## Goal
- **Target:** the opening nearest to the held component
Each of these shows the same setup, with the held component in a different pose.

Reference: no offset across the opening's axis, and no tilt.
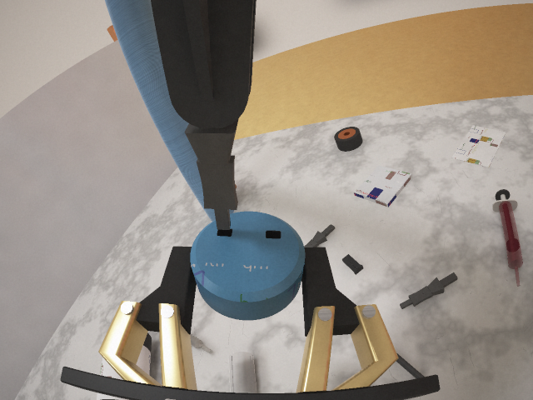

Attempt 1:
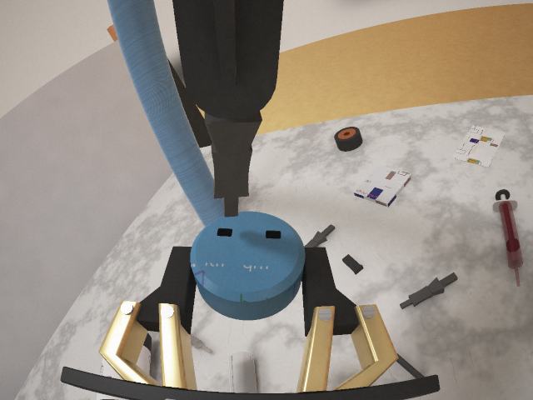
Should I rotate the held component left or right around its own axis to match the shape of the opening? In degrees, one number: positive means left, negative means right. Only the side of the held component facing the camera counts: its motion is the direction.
13
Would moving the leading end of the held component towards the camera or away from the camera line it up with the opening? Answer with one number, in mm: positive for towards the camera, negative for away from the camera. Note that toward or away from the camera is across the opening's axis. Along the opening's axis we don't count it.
-0.8
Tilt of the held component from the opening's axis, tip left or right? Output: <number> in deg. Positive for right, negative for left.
-4
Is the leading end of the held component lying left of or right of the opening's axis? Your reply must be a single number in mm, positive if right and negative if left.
3.0
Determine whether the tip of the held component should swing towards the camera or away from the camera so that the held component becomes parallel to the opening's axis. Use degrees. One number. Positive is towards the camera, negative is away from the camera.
8
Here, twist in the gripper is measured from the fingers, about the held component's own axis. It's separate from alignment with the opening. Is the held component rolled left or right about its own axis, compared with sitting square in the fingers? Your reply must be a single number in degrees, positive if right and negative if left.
14
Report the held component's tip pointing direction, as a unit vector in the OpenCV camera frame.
[-0.09, 0.65, 0.76]

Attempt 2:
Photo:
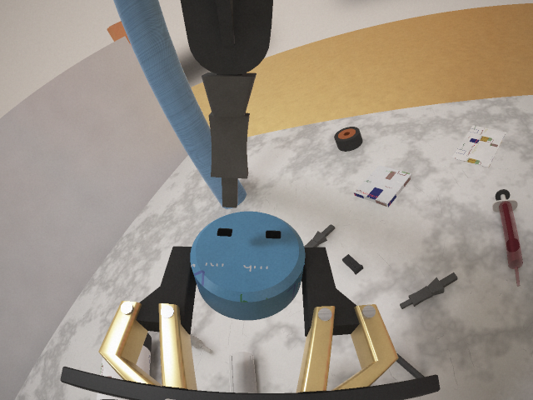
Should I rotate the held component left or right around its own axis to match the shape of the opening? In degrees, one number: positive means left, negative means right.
1
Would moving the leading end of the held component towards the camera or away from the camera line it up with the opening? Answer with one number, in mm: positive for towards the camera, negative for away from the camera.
-4.3
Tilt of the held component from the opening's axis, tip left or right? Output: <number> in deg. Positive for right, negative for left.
-4
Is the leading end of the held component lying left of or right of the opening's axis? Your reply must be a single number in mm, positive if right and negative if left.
3.0
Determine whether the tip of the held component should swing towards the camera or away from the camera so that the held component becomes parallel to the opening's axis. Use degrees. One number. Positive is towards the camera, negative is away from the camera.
-11
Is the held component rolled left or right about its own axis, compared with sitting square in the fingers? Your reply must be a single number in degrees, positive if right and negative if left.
0
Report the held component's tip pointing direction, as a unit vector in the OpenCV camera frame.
[-0.04, 0.87, 0.50]
